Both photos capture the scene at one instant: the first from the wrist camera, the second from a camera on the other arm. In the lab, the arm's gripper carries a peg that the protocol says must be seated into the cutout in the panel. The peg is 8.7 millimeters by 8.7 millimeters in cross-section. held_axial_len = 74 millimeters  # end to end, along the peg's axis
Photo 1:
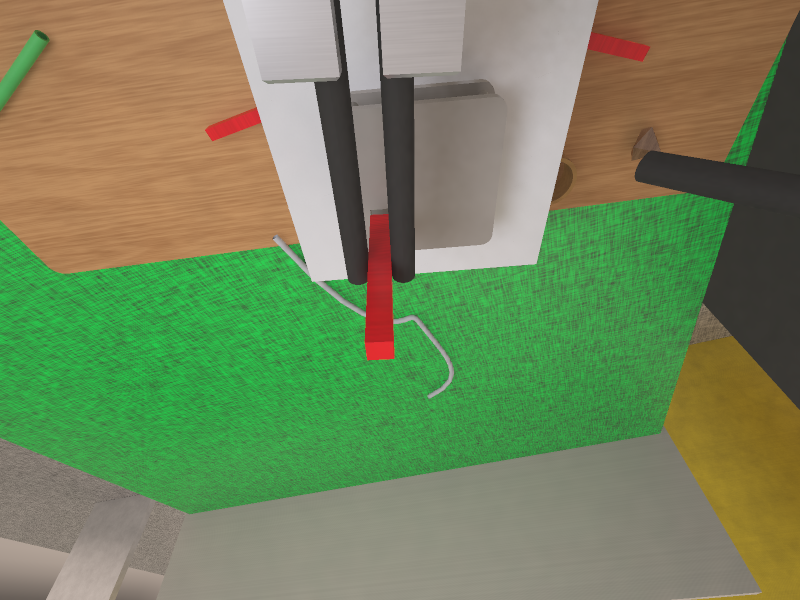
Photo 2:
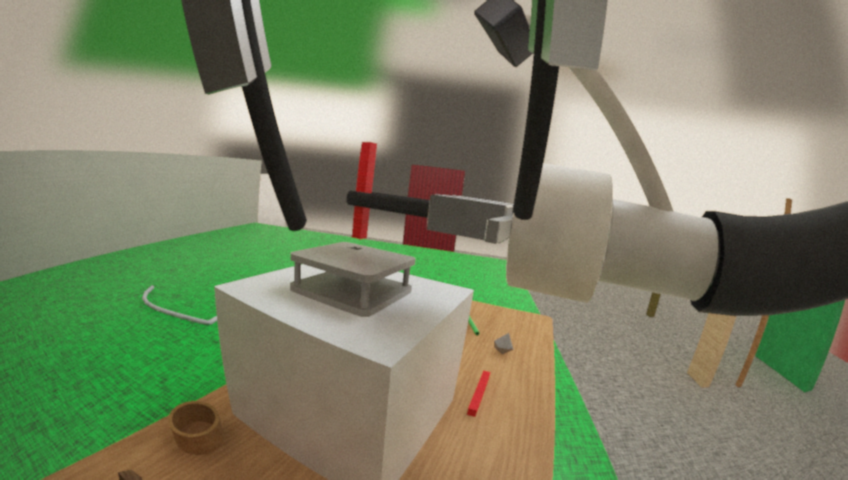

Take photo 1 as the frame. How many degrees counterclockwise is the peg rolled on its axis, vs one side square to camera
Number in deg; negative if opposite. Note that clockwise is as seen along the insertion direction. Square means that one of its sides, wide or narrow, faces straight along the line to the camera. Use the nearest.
4

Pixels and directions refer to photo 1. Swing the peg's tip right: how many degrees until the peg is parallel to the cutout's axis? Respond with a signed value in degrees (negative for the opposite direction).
0

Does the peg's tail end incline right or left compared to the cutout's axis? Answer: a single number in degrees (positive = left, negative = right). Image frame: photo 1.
0

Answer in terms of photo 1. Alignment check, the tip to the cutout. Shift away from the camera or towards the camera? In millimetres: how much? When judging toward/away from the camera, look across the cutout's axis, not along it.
Away, 3 mm

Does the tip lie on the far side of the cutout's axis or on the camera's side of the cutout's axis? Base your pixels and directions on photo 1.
Camera's side

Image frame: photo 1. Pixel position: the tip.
(380, 222)

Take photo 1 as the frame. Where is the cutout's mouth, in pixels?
(381, 218)

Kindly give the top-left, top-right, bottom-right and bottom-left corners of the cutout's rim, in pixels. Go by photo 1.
(370, 210), (389, 208), (391, 225), (372, 226)

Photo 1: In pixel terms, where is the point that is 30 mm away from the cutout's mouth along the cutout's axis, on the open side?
(381, 255)

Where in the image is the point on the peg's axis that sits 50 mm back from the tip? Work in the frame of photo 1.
(380, 297)

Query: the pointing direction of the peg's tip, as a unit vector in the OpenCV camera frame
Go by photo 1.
[-0.03, -0.69, 0.72]

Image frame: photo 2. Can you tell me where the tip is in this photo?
(359, 238)

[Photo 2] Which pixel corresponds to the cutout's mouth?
(355, 248)

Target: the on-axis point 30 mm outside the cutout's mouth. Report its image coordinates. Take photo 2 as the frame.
(358, 210)

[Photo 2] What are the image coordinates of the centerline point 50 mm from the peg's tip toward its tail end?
(365, 173)

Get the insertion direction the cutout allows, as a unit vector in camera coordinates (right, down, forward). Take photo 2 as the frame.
[-0.12, 0.98, 0.17]

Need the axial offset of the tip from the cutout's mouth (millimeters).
9 mm

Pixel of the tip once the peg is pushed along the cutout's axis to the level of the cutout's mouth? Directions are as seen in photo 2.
(358, 248)

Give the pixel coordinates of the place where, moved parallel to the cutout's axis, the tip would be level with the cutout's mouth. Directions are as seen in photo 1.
(380, 212)

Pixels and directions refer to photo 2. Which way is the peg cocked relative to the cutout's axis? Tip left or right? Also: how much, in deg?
0 degrees
